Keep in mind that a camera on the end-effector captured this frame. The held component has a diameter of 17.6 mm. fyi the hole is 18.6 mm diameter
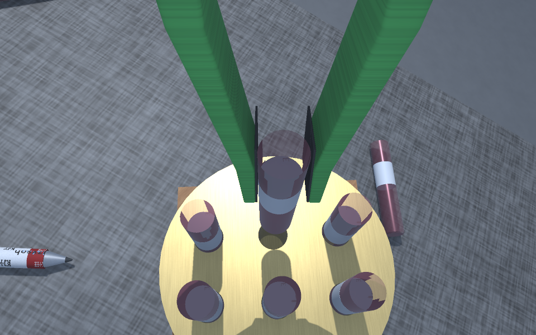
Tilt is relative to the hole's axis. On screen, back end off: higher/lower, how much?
Lower, 2°

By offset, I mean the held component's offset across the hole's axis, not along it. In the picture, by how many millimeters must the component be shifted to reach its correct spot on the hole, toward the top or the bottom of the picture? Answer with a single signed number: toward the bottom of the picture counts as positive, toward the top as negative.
+1 mm

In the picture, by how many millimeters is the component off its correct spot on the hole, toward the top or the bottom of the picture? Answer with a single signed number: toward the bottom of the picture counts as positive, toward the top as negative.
-1 mm
